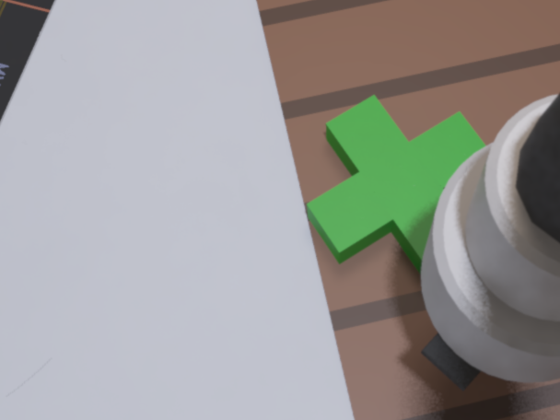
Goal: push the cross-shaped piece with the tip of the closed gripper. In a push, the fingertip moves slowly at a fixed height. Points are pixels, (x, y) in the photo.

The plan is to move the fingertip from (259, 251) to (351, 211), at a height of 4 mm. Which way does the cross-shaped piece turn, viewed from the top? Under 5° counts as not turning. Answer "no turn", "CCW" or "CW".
no turn
